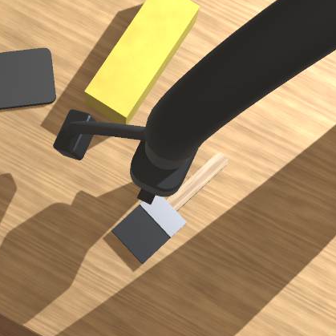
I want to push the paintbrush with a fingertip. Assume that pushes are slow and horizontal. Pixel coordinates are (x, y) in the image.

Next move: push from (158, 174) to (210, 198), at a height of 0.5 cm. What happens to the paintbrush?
It slides, and turns clockwise by about 25° (seen from above).
